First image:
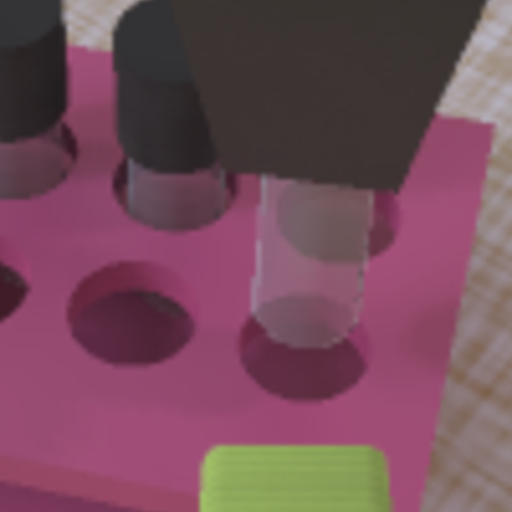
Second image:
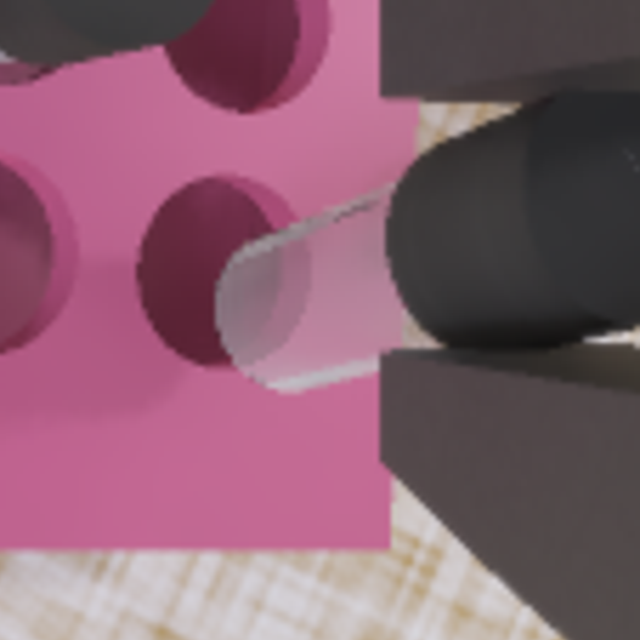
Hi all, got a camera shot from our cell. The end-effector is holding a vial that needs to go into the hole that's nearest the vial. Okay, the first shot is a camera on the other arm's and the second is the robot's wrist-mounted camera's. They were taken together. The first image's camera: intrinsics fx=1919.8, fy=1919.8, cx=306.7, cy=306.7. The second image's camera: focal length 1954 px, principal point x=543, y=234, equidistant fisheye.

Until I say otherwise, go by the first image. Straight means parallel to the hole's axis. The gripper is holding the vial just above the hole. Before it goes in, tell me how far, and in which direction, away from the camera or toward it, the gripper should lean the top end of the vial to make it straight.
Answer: 10.3 degrees, toward the camera
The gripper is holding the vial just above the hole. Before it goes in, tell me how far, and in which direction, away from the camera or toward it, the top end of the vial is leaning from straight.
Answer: 10.3 degrees, away from the camera
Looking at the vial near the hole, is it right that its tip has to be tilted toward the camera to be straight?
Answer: No
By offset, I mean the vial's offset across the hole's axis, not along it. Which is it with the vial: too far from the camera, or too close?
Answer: Too close to the camera, 2.7 mm.
